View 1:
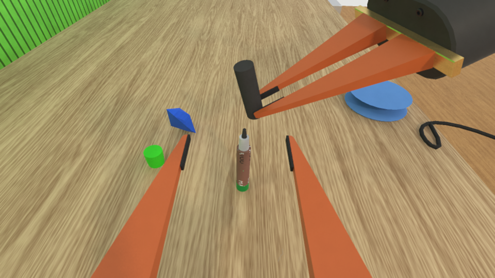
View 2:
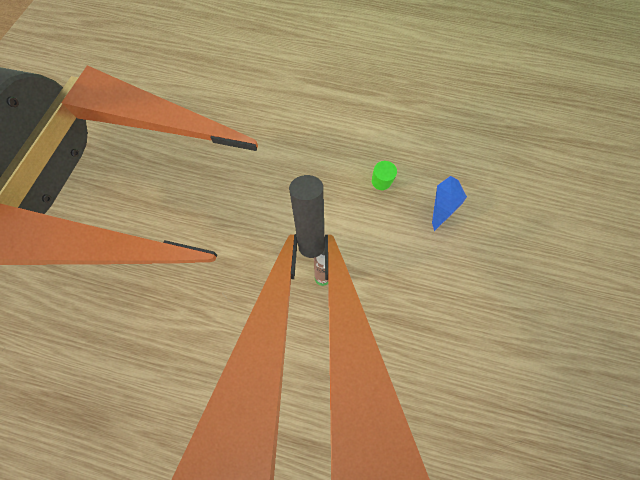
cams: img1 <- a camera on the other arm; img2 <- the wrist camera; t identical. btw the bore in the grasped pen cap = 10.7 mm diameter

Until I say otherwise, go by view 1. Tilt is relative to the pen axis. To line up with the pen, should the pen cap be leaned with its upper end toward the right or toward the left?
Its upper end should be leaned toward the right.
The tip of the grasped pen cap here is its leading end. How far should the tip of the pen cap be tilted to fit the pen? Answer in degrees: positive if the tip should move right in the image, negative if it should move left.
-13.6°
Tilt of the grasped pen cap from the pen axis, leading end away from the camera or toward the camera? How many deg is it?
away, 6.0 degrees
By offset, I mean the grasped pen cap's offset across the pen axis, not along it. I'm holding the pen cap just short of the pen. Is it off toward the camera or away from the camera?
It's off toward the camera.
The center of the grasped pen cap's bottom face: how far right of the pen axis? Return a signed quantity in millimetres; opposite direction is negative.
8.7
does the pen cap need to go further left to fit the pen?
yes
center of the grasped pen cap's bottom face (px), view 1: (255, 113)
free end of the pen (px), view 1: (244, 129)
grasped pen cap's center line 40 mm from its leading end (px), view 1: (245, 72)
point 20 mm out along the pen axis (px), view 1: (245, 111)
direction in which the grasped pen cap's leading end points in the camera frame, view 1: [0.21, 0.65, 0.73]
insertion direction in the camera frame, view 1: [-0.03, 0.73, 0.68]
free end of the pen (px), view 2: (324, 247)
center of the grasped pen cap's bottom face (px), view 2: (311, 246)
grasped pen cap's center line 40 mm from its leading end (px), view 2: (307, 196)
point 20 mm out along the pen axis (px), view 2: (325, 235)
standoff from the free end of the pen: 21.9 mm
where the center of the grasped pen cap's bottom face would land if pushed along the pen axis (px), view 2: (312, 258)
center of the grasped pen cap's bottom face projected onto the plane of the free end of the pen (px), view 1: (254, 133)
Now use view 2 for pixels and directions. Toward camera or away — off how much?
7.0 mm toward the camera.
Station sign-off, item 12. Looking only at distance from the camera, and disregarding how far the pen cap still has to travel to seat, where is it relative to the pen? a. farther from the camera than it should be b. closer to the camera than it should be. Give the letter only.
b
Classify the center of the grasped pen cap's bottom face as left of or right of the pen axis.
left
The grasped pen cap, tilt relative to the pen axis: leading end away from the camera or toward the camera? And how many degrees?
toward, 14.7 degrees
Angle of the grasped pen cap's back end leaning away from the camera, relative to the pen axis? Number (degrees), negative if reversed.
14.7
